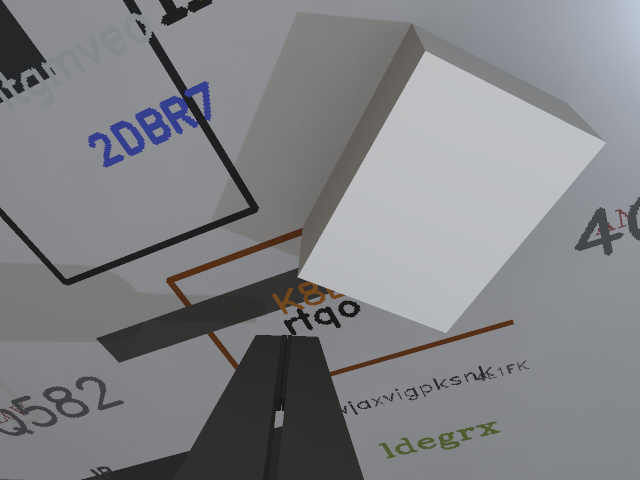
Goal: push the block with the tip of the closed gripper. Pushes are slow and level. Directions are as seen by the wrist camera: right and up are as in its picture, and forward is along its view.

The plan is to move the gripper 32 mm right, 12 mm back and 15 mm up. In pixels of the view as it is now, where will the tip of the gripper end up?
(418, 285)

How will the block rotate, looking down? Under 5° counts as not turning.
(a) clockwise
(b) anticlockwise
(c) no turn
b

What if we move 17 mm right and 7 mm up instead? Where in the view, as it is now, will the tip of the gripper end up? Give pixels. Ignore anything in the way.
(353, 315)
